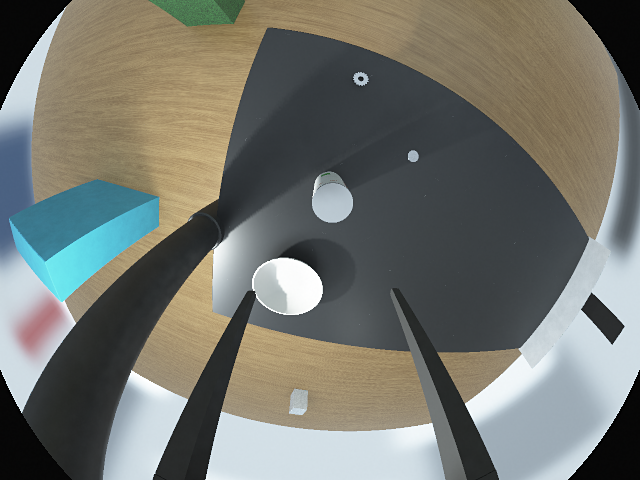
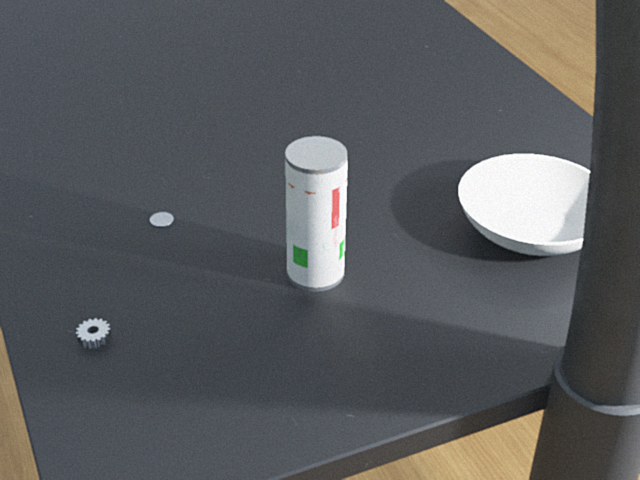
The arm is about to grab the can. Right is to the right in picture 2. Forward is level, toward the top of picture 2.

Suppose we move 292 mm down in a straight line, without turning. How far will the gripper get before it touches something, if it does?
About 278 mm
